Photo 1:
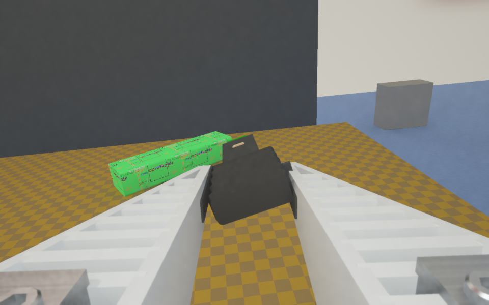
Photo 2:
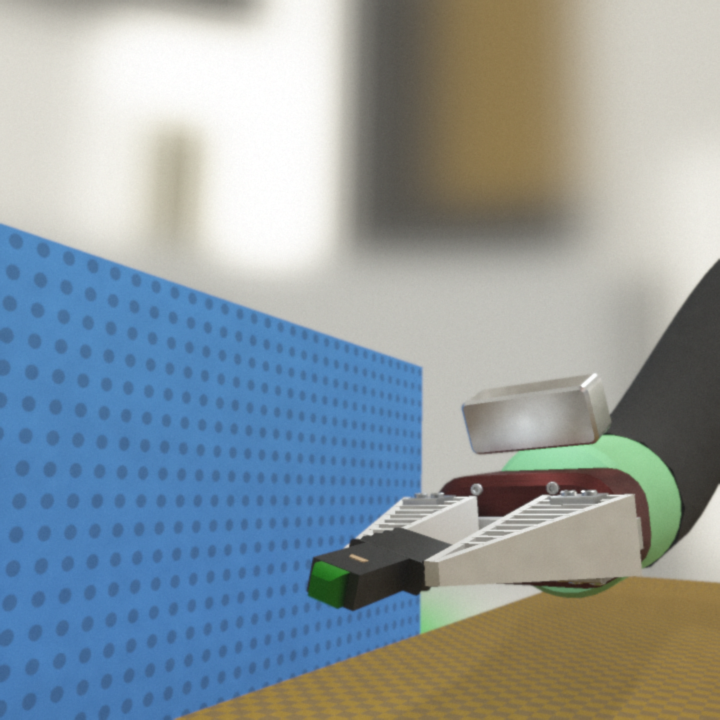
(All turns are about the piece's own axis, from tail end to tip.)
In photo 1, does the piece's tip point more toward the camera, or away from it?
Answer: Away
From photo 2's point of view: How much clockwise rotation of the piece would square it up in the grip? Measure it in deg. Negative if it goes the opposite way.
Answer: -17
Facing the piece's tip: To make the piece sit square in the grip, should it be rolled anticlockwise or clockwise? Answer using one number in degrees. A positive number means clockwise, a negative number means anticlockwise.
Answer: -17
